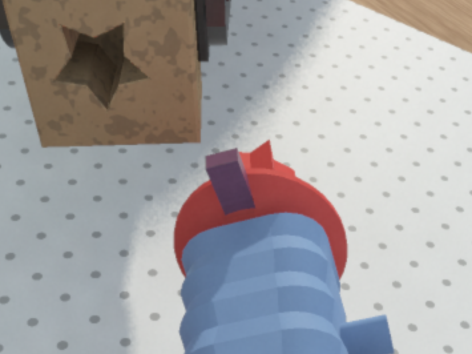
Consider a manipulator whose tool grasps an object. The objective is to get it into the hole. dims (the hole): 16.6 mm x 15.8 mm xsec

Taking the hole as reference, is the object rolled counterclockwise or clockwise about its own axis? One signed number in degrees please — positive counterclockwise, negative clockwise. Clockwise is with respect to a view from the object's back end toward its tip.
16
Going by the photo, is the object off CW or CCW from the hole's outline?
It's off 16° CCW.
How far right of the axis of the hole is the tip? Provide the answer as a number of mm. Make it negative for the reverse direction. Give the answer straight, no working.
29.7
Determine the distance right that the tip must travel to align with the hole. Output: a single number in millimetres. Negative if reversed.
-29.7
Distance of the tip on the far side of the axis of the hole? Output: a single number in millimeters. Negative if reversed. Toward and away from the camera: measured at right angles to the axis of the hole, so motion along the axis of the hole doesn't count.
16.4
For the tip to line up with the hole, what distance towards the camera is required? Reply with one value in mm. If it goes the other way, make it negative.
16.4
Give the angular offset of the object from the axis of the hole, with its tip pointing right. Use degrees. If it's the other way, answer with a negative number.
-1
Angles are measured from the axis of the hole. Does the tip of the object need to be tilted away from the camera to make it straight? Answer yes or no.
yes
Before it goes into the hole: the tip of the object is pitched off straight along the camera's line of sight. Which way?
Toward the lens
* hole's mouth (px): [98, 65]
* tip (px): [255, 168]
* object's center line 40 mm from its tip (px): [268, 334]
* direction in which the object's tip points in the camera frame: [-0.04, -0.74, 0.67]
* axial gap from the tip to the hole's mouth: 3.2 mm
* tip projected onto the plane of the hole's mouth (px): [254, 159]
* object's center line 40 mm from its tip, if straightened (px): [268, 322]
